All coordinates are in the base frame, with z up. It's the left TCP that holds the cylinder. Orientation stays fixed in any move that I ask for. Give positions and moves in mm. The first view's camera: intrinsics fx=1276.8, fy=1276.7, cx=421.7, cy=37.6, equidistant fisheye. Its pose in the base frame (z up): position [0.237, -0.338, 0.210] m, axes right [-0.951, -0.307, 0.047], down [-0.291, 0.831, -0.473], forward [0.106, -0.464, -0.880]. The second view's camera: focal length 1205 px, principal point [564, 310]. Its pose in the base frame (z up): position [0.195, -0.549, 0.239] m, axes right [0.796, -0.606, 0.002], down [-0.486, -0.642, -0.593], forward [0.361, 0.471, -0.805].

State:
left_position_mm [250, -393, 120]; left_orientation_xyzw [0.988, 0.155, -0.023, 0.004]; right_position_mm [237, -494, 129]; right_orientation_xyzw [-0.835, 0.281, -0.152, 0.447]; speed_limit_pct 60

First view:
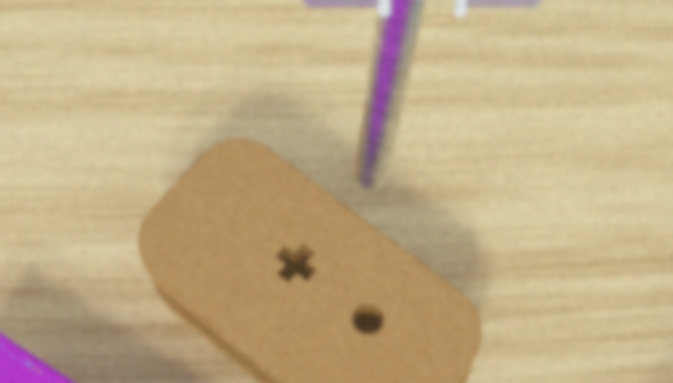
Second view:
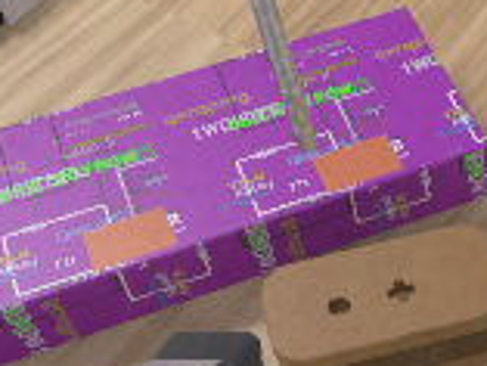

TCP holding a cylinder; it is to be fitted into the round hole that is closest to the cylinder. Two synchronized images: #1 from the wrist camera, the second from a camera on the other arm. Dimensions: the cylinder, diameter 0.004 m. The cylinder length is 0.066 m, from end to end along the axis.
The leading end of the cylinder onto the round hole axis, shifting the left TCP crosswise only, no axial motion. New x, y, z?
[249, -391, 120]
